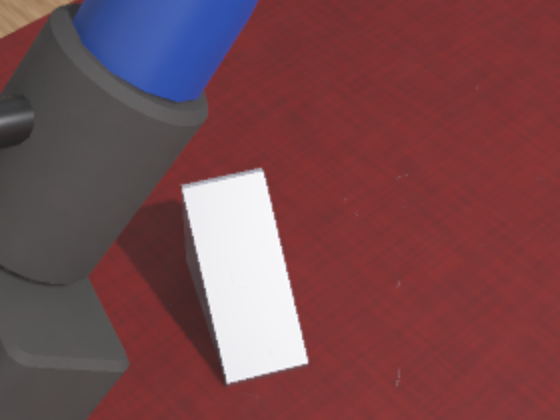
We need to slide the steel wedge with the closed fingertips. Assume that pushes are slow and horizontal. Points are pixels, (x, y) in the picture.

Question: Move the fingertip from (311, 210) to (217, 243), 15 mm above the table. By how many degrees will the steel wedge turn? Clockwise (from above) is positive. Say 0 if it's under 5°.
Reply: -34

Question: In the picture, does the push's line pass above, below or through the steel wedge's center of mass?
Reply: Above it

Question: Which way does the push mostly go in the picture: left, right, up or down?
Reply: left
